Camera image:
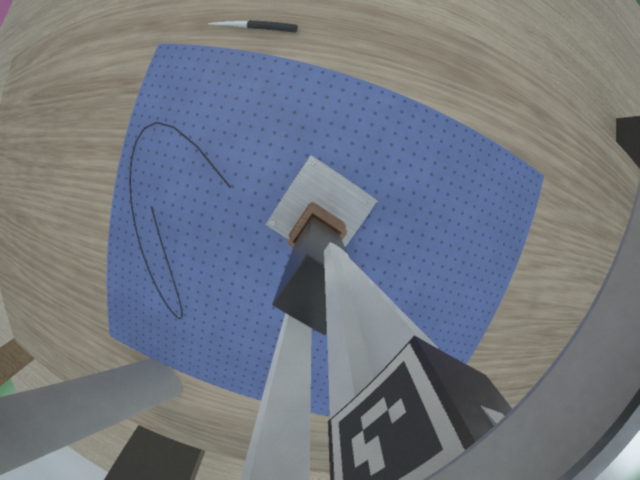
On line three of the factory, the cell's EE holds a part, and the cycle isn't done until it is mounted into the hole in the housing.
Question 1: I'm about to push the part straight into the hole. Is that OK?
Yes. It's lined up and straight, so guide it straight in.

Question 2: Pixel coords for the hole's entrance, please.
x=317, y=237

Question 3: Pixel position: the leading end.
x=317, y=239

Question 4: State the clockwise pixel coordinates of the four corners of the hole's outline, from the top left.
x=312, y=212, x=342, y=232, x=322, y=261, x=292, y=242

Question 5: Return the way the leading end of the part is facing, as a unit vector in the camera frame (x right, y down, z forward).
[0.00, -0.20, 0.98]

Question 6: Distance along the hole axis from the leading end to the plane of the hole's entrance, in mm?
Hard to tell when looking along the axis: roughly 0 to 13 mm. A side view would help.

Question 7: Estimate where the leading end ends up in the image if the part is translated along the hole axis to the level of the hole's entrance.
x=317, y=237
